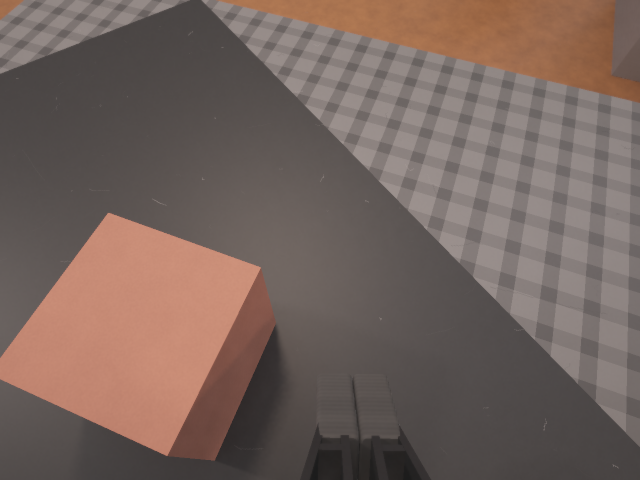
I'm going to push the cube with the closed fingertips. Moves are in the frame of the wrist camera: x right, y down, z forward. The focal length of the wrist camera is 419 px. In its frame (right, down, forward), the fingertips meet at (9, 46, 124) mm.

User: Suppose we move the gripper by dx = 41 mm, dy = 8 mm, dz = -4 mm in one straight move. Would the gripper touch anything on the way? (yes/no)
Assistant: no
